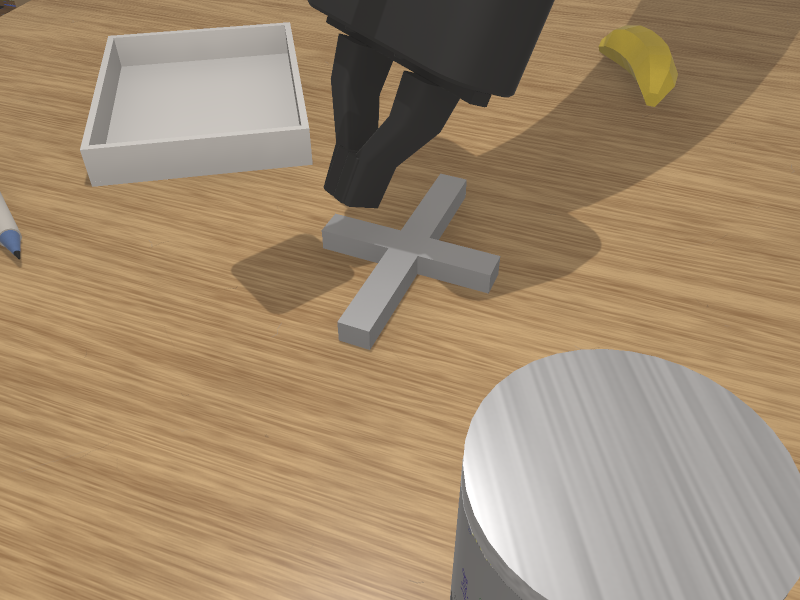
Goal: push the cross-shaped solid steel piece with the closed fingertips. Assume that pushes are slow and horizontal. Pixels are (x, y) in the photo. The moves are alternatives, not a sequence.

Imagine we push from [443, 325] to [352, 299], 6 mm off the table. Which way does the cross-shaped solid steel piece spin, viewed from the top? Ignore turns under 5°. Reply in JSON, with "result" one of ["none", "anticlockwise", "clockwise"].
{"result": "clockwise"}

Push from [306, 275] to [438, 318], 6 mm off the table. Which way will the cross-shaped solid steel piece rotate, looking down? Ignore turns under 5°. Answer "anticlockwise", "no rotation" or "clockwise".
anticlockwise

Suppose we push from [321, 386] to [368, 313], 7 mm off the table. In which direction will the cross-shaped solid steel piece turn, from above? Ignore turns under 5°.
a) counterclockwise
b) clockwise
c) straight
c

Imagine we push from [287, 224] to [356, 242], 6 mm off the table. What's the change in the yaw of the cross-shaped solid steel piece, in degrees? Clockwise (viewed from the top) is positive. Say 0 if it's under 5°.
0

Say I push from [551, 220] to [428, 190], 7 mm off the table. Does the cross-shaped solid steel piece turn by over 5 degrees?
Yes
